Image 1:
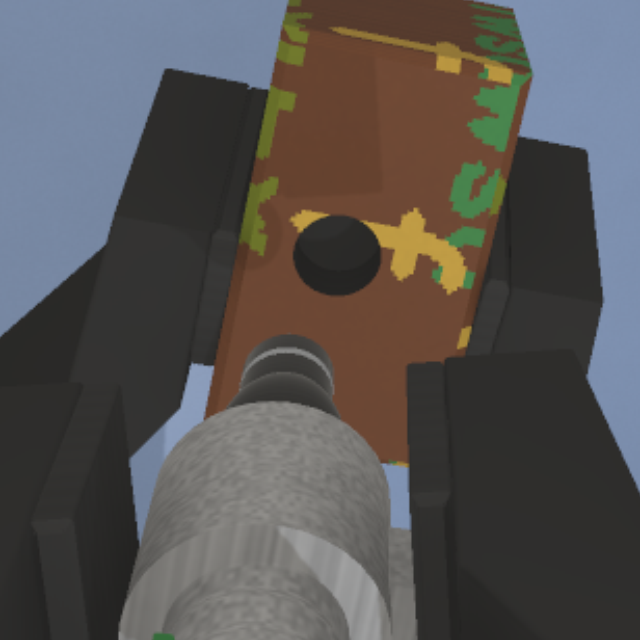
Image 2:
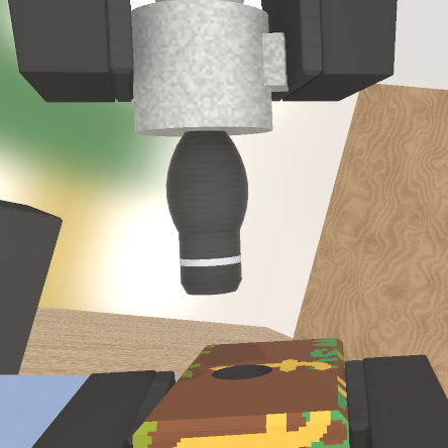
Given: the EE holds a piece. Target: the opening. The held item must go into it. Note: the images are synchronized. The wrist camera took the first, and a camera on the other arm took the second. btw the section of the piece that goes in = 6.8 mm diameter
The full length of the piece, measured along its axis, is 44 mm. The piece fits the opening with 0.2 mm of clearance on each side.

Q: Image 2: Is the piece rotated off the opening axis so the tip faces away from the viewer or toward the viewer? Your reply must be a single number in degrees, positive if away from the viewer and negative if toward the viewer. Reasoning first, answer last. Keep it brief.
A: Tip at (212, 291)
30 mm back along its center line: (201, 27)
If it were straight, that would be at (200, 27)
The difference has a component of 0.8 px toward the viewer
At about 2.0 px/mm, that's 0.8 / 2.0 = 0.4 mm
Its back end leans asin(0.4 / 30) = 1° that way, so its tip points away from the viewer
=> 1
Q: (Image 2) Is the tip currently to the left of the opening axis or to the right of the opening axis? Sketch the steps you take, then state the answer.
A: Tip at (212, 291), opening at (242, 371)
Gap along the axis ≈ 10.6 mm
Pushed straight in, it lands at (216, 384)
Its miss has a component of 26.7 px to the left
Scale that way ≈ 8.7 px/mm
Offset = 26.7 / 8.7 = 3.1 mm
=> Left
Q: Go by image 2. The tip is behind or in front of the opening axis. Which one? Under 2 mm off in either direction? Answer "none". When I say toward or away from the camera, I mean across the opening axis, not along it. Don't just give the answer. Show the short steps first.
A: Image 2: tip at (212, 291), opening at (242, 371)
Image 1: tip at (289, 367), opening at (337, 255)
Let g be the gap along the axis, d the offset away from image 2's camera, and s the offset to the right in image 2
s ≈ -3.1 mm
In image 2 it looks 9.2 mm out along the axis: 0.97 g + 0.23 d = 9.2
In image 1 it looks 8.6 mm out along the axis: 0.41 g - 0.91 d - 0.03 s = 8.6
Solving: g = 10.6 mm, d = -4.6 mm
=> In front
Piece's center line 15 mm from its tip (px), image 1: (275, 479)
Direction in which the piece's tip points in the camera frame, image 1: [-0.08, -0.28, 0.96]
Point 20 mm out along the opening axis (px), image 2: (234, 206)
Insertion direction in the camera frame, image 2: [0.04, 1.00, 0.01]
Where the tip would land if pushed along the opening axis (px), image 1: (297, 305)
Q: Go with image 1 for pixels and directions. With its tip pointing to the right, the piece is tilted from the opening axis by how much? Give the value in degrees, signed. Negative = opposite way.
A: 0
